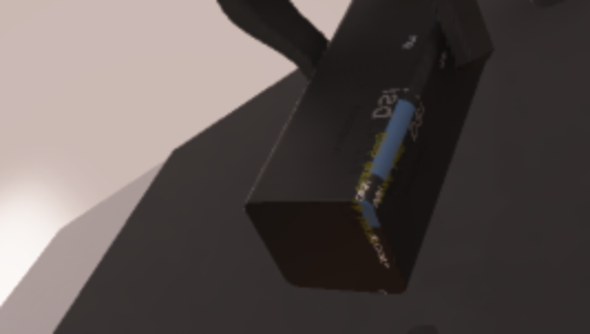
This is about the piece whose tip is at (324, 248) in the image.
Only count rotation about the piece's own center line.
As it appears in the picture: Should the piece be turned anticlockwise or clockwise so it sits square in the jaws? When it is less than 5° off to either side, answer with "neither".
anticlockwise
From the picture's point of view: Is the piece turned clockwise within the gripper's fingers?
yes
